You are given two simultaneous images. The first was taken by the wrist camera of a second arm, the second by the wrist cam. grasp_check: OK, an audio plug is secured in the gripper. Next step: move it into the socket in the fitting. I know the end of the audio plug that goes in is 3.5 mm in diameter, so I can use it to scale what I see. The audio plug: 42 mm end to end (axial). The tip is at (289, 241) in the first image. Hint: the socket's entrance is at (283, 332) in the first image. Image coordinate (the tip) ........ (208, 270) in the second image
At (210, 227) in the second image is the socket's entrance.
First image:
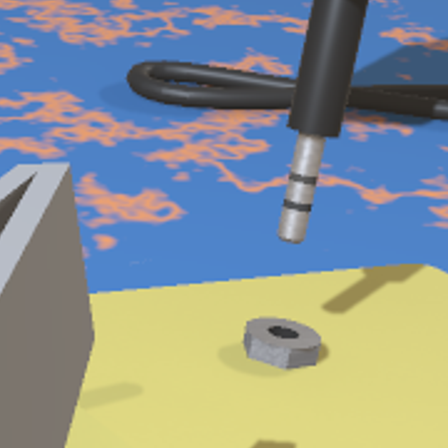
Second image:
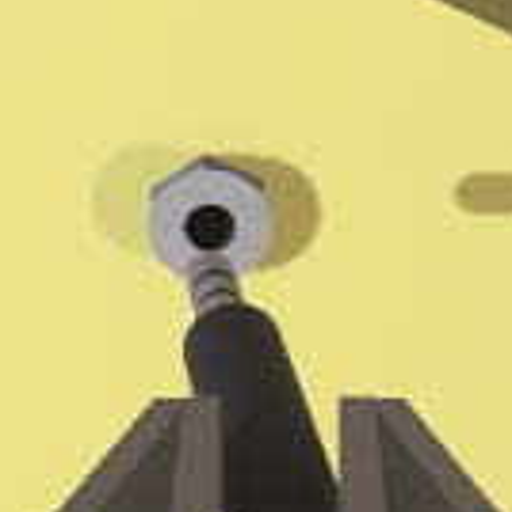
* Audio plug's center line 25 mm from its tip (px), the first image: (331, 44)
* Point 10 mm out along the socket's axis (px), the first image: (299, 259)
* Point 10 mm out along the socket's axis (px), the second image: (209, 280)
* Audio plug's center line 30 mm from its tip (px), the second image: (267, 459)
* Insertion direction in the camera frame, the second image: [-0.04, -0.51, 0.86]
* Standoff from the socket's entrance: 12 mm
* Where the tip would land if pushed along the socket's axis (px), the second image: (208, 207)
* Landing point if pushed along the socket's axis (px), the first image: (271, 328)

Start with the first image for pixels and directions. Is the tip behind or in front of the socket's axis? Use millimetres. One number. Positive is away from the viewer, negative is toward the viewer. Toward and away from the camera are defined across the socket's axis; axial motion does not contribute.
1

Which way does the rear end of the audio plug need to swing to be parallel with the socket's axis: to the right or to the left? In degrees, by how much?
0°

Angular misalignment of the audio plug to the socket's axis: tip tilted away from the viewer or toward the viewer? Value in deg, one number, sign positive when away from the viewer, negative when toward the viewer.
-7

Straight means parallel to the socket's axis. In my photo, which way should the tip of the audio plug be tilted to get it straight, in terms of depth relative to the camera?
Away from the camera
